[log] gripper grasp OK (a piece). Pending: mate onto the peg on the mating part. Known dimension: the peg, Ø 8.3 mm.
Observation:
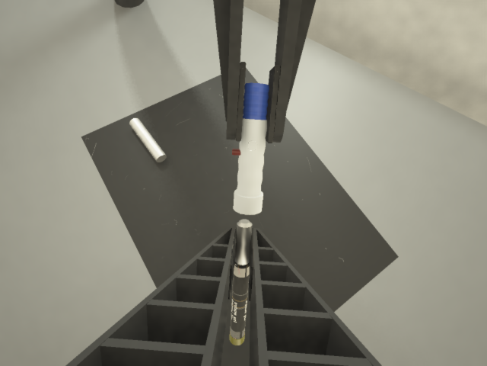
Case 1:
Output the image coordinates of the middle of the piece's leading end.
(247, 209)

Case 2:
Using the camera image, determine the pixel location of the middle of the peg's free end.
(244, 221)

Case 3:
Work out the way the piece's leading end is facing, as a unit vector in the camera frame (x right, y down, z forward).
[-0.07, 0.95, 0.29]

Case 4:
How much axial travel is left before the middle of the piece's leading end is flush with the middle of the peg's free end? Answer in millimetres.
7 mm

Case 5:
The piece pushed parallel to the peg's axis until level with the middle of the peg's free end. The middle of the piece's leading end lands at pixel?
(246, 220)

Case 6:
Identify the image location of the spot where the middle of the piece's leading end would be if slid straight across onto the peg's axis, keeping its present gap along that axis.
(245, 209)

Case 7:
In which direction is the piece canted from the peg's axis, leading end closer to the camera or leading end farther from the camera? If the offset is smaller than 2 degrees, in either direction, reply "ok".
ok

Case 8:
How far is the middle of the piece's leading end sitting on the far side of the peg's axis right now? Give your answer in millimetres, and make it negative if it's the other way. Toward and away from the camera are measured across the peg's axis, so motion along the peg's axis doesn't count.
1

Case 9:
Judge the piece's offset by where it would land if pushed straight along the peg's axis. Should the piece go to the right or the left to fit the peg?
It should go to the left.

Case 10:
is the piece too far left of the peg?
no
